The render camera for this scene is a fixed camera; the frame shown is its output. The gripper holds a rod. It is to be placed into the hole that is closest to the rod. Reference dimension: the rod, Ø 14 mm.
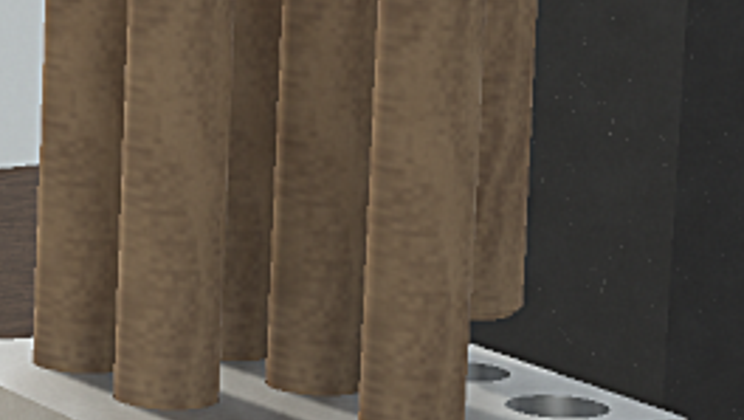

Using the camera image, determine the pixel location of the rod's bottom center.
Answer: (472, 311)

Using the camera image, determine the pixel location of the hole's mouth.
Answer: (459, 371)

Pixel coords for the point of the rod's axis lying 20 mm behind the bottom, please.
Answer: (478, 171)

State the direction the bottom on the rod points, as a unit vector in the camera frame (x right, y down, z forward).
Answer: [-0.04, 0.99, 0.16]

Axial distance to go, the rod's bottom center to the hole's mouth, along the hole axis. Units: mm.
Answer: 9 mm

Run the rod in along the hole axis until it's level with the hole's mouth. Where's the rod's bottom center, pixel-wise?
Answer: (469, 370)

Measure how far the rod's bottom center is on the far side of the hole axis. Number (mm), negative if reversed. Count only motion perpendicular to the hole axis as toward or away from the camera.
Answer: 1

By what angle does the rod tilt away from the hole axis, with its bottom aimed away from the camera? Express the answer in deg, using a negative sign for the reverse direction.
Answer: 1
